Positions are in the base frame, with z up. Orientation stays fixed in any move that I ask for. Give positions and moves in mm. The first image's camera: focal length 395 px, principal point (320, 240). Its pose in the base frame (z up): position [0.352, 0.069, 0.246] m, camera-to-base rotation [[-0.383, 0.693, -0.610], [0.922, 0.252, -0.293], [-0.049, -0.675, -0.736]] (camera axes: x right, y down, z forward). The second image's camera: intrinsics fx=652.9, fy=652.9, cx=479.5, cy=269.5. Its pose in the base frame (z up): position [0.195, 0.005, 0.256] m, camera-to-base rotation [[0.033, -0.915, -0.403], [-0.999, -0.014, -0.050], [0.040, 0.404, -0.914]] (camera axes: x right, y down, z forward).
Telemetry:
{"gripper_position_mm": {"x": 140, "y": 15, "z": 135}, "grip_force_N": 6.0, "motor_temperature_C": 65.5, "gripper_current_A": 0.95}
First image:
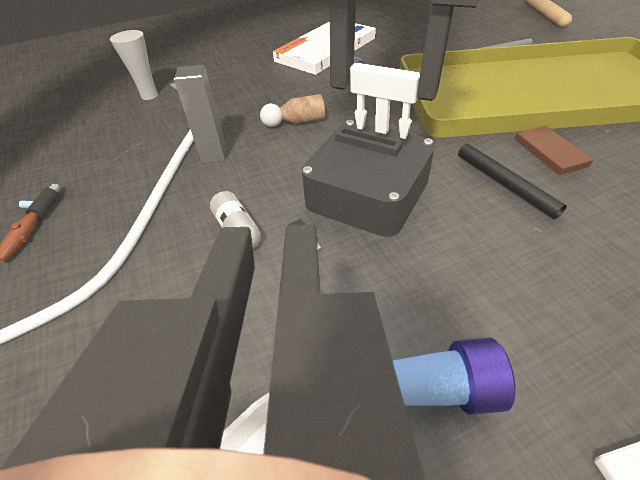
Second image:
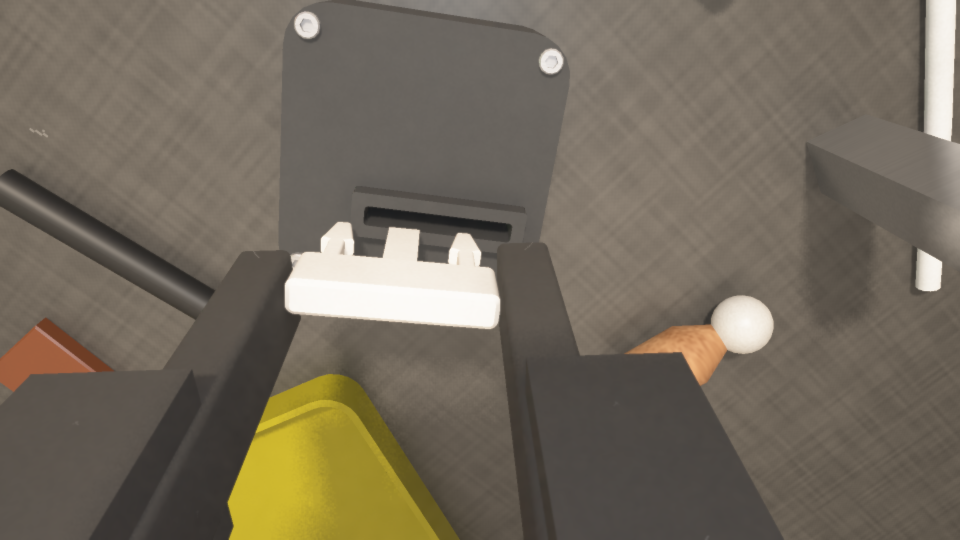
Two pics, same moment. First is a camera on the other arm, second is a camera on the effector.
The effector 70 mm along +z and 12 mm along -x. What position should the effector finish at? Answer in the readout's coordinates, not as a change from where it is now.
{"x": 128, "y": 15, "z": 205}

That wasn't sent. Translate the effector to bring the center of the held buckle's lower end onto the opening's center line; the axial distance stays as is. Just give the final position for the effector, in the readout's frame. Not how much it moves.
{"x": 141, "y": 7, "z": 135}

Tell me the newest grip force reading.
6.0 N
